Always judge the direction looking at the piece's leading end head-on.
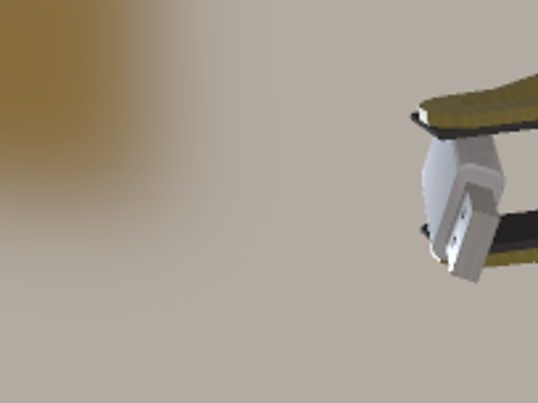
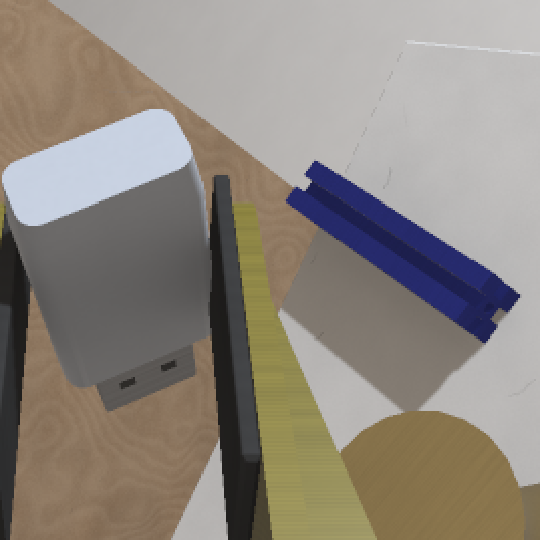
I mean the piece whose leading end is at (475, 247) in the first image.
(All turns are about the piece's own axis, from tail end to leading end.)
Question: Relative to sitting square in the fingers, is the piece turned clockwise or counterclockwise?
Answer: Clockwise

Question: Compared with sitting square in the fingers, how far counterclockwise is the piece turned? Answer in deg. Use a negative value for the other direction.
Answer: -22
